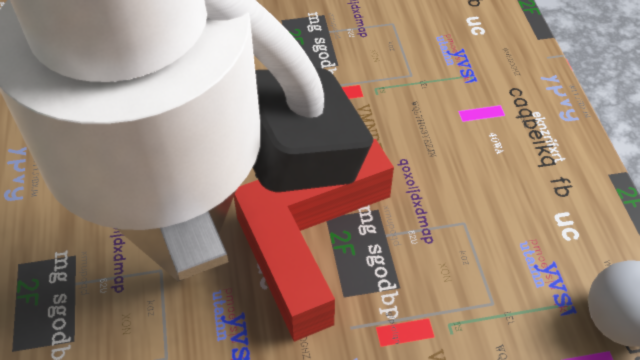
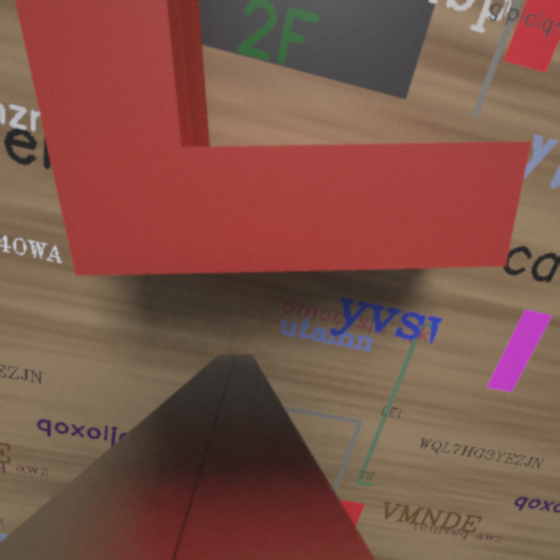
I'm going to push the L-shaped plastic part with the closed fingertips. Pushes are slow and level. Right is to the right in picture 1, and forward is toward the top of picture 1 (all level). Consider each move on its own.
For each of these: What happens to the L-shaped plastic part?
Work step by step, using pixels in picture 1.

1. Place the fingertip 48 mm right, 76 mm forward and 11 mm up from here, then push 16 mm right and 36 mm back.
Center of mass: (304, 224)
Path: (292, 133) to (324, 189)
Looking along the push, its line passes 15 mm left of the center of mass.
Pushing on the left turns it clockwise.
Answer: It slides, and turns clockwise by about 10° (seen from above).

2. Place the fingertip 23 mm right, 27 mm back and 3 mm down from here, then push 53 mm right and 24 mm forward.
Center of mass: (304, 224)
Path: (235, 326) to (349, 281)
Looking along the push, its line passes 33 mm right of the center of mass.
Pushing on the right turns it counterclockwise.
Answer: It slides, and turns counterclockwise by about 40° (seen from above).

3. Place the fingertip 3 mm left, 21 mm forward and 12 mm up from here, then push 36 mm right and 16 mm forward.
Center of mass: (304, 224)
Path: (183, 219) to (260, 192)
Looking along the push, its line passes 22 mm left of the center of mass.
Pushing on the left turns it clockwise.
Answer: It slides, and turns clockwise by about 20° (seen from above).

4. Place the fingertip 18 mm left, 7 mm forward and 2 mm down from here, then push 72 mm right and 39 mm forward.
Center of mass: (304, 224)
Path: (153, 261) to (305, 194)
Looking along the push, its line passes 20 mm left of the center of mass.
Pushing on the left turns it clockwise.
Answer: It slides, and turns clockwise by about 35° (seen from above).

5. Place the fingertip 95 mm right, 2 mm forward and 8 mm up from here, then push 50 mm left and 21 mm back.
Center of mass: (304, 224)
Path: (390, 259) to (282, 299)
Looking along the push, its line passes 35 mm left of the center of mass.
Pushing on the left turns it clockwise.
Answer: It slides, and turns clockwise by about 30° (seen from above).
